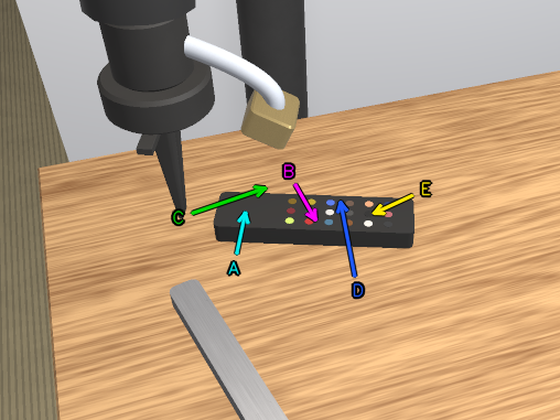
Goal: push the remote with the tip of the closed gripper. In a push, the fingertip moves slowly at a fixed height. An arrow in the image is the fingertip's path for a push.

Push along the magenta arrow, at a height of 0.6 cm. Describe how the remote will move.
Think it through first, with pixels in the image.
The push goes from (295, 184) to (315, 219).
In the image, it goes mostly down.
The center of mass is at (315, 219).
The push's line passes through the center of mass.
Pushing down, through the center of mass, slides it with almost no turn.
Answer: It slides along with almost no turn.
